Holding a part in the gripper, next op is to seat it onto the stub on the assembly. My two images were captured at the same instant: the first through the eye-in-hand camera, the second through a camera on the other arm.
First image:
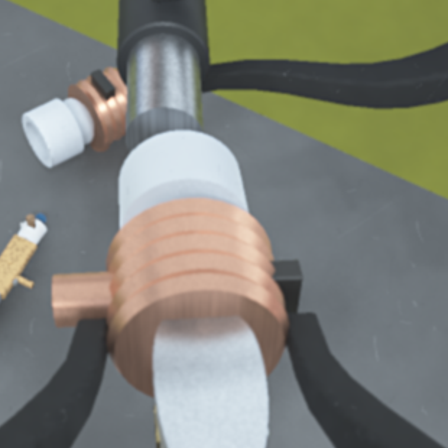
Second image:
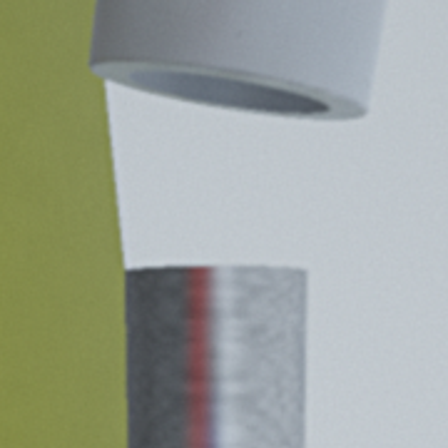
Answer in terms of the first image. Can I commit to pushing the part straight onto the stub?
Not yet. Tilt the part's rear end 3° left and 9° to the far side, pivoting on its leading end. Move the part 3.3 mm left and 1.4 mm to the far side. Then slide it straight on.
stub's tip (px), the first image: (164, 139)
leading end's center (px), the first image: (179, 183)
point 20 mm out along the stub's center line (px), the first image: (165, 198)
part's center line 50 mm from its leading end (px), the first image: (198, 343)
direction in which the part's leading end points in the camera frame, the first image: [-0.08, -0.73, 0.68]
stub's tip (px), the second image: (216, 270)
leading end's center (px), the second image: (229, 93)
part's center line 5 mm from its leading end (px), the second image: (237, 38)
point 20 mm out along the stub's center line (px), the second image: (216, 62)
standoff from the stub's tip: 16.5 mm
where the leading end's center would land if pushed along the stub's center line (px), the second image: (229, 268)
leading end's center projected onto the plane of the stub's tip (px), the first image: (178, 134)
